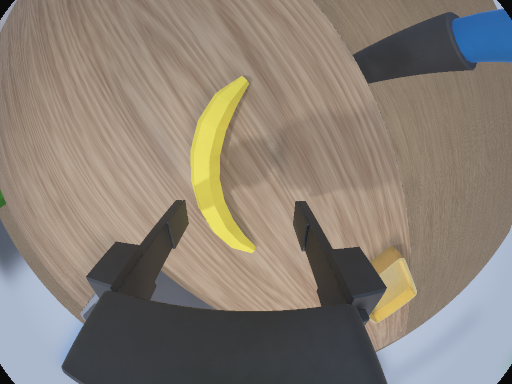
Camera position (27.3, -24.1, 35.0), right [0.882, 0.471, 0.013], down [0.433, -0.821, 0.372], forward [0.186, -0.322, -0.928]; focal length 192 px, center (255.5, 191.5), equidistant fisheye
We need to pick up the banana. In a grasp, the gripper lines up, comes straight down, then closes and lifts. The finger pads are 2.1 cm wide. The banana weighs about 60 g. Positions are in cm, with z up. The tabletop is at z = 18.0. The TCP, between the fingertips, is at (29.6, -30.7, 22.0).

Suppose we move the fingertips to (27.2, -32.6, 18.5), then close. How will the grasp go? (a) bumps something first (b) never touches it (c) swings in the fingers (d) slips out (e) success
e

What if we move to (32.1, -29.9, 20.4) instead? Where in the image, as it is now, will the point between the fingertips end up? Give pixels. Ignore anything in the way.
(271, 209)

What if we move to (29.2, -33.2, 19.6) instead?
(225, 220)

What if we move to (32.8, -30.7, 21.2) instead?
(274, 224)

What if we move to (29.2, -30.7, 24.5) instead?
(231, 228)

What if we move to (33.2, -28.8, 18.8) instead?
(286, 196)

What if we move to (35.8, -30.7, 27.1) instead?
(321, 286)
